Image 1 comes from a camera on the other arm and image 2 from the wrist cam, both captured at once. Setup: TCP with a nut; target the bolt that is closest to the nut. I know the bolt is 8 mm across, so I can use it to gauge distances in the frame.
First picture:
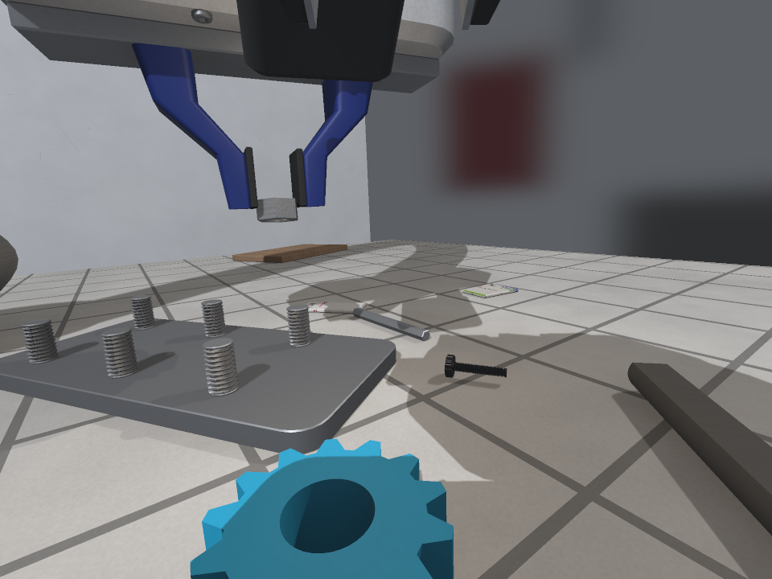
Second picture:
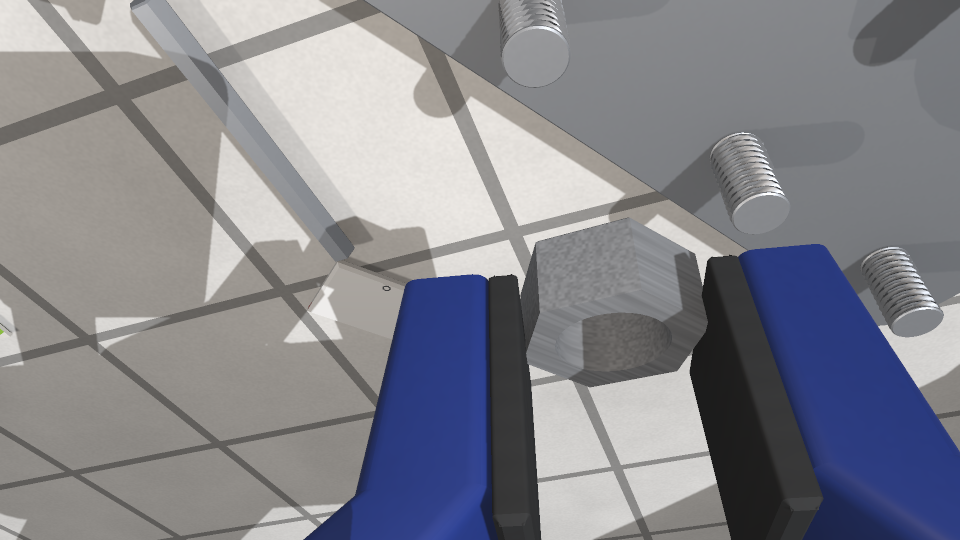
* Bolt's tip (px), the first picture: [297, 307]
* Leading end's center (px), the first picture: [278, 220]
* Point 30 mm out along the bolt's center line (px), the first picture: [290, 222]
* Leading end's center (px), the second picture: [603, 272]
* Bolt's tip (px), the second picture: [536, 58]
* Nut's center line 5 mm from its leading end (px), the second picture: [610, 324]
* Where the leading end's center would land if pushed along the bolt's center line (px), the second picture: [569, 71]
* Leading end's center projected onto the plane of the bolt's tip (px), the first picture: [286, 307]
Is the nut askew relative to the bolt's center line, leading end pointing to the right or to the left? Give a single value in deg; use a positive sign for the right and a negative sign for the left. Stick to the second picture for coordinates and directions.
2
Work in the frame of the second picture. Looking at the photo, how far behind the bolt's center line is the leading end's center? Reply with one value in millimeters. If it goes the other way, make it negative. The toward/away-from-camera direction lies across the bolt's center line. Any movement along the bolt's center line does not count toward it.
2
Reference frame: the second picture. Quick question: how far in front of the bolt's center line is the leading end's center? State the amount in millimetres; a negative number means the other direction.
-2
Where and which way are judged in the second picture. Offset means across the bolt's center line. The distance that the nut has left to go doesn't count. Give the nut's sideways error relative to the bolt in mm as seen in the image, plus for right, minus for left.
+3 mm
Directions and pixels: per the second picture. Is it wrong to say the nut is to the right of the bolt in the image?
No
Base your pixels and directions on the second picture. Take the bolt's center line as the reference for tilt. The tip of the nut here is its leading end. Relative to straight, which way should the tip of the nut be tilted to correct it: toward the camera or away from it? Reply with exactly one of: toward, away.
away
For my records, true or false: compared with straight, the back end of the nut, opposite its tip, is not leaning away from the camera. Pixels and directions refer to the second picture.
False
